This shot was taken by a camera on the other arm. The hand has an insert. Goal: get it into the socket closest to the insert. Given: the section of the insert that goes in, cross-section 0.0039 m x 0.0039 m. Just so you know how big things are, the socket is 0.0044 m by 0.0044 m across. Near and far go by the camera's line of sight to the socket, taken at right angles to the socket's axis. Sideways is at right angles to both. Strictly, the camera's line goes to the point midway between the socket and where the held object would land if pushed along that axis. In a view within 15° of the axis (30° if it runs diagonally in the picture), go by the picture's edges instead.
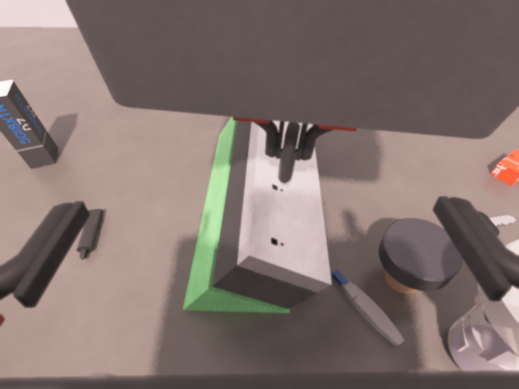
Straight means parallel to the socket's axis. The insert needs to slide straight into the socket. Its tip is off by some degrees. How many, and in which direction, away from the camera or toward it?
26 degrees, away from the camera.
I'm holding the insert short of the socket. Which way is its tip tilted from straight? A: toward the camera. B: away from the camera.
B
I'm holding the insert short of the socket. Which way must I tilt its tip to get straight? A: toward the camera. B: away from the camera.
A
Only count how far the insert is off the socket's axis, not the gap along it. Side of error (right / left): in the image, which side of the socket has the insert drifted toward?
Right
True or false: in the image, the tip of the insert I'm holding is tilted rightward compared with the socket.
True
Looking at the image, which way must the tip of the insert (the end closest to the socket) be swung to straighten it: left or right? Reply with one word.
left
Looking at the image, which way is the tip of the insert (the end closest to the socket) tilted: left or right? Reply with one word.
right
